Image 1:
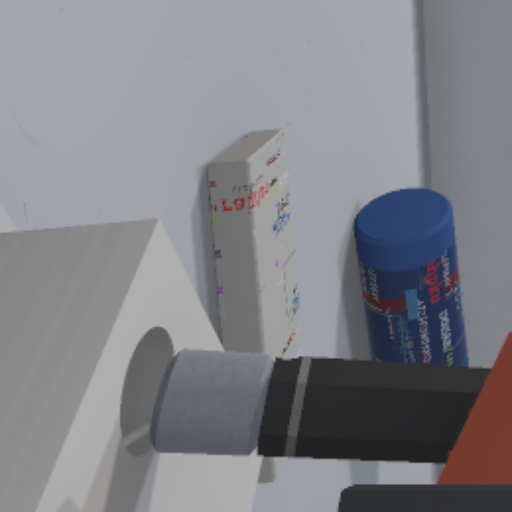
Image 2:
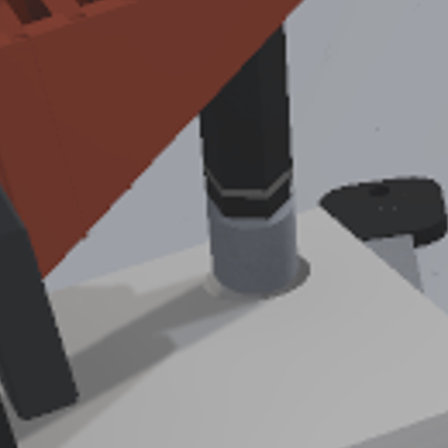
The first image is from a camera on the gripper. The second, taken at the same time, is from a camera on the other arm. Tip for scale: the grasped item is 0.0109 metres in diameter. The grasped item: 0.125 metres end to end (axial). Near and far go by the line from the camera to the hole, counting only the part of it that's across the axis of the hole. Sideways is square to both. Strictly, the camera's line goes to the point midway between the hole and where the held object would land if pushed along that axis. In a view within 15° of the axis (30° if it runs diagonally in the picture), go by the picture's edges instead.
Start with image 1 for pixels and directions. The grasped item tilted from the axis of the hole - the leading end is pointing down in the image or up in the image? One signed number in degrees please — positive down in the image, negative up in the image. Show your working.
Leading end at (162,398)
30 mm back along its center line: (404,411)
If it were straight, that would be at (405,374)
The difference has a component of 38.2 px down in the image
At about 9.16 px/mm, that's 38.2 / 9.16 = 4.2 mm
Its back end leans asin(4.2 / 30) = 8° that way, so its leading end points up in the image
Answer: -8
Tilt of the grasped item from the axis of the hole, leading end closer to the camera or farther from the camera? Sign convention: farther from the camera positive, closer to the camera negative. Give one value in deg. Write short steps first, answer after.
If it were straight, the grasped item would be seen about 66° from end-on
It's seen about 81° from end-on
Its back end leans 81 - 66 = 15° farther from the camera, so its leading end points closer to the camera
Answer: -15
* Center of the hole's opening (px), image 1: (149,389)
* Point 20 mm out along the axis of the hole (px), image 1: (312,373)
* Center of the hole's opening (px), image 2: (257,275)
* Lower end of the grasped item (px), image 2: (255,271)
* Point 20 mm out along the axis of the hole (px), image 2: (230,128)
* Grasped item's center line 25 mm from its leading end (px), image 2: (243,109)
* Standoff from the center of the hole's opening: 1.4 mm
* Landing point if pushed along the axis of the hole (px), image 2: (257,281)
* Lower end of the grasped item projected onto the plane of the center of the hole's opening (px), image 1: (151,399)
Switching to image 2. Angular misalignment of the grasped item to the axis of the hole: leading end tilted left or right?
Left
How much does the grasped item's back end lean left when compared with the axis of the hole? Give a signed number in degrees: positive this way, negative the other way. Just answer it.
-5
